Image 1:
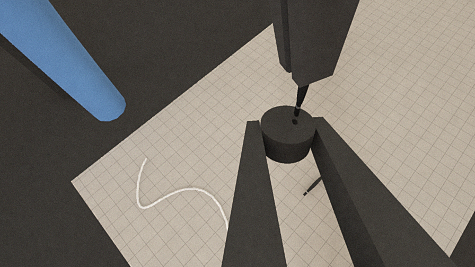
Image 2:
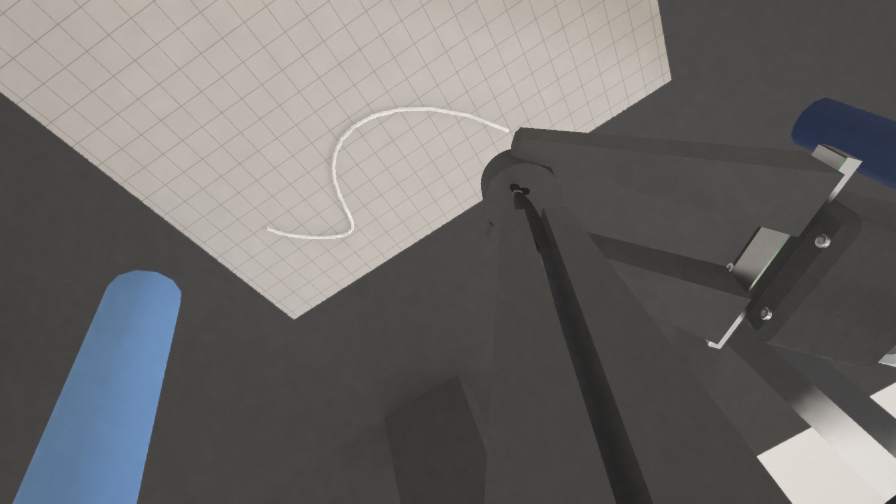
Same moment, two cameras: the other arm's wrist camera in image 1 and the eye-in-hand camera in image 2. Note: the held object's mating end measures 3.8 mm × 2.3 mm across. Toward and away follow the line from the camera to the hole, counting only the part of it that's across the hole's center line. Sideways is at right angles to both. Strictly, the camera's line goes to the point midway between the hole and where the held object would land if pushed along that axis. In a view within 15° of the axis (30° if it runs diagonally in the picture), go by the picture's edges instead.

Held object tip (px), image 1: (296, 114)
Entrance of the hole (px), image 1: (294, 121)
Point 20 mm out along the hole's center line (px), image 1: (300, 92)
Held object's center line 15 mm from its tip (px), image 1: (301, 93)
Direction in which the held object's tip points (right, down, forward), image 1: [0.01, 0.65, 0.76]
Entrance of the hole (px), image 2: (524, 191)
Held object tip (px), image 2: (514, 186)
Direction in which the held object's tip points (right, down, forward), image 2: [-0.06, -0.52, 0.85]
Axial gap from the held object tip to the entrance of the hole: 1 mm
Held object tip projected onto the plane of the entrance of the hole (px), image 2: (514, 185)
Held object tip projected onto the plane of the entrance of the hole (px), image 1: (295, 116)
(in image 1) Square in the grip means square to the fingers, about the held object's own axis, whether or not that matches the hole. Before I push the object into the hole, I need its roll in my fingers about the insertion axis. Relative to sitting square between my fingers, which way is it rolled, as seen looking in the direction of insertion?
Clockwise
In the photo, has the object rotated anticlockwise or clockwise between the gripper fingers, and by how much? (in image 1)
It has rotated 14° clockwise between the fingers.
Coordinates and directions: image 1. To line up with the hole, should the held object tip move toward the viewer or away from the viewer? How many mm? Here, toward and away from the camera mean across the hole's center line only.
Toward, 5 mm
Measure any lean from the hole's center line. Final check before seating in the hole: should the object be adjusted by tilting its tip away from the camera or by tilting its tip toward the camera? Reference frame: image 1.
It should be adjusted by tilting its tip 2° toward the camera.
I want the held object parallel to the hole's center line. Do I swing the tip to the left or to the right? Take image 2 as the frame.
Right
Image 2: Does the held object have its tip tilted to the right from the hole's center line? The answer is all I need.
No
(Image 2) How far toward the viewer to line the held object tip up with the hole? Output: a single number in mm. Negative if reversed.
-4
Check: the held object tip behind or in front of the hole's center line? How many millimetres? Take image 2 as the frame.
In front, 4 mm
